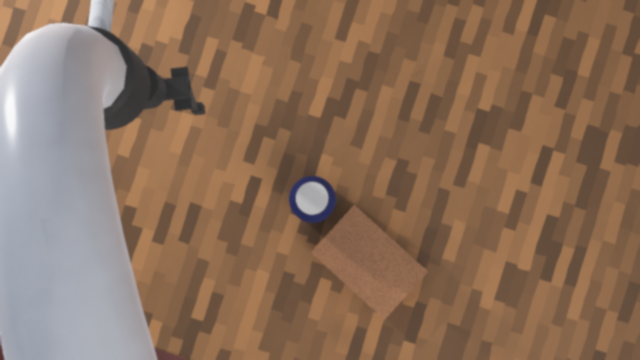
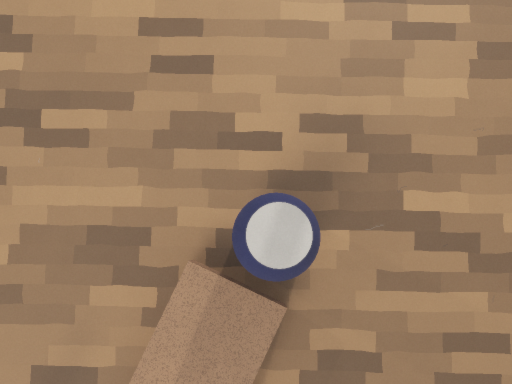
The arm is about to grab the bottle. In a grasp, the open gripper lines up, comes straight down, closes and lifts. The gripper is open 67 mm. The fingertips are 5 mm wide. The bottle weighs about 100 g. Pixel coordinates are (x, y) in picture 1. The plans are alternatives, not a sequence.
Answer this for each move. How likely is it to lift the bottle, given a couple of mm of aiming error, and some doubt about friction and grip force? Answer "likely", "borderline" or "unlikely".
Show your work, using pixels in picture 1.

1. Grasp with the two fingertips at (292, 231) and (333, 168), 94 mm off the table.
Way in: clear.
The fingers overlap it by 23 mm from their tips.
Width at the pads: 29 mm
Once gripped, the pads press on it about 25° from head-on.
Weight: about 100 g
Center of mass: (312, 200), 1 mm horizontally from the middle of where it's gripped
The pads can hold that.
Answer: likely

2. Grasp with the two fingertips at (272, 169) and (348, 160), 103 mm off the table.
Way in: clear.
Between the pads: nothing. They close 13 mm to the side of it.
Answer: unlikely
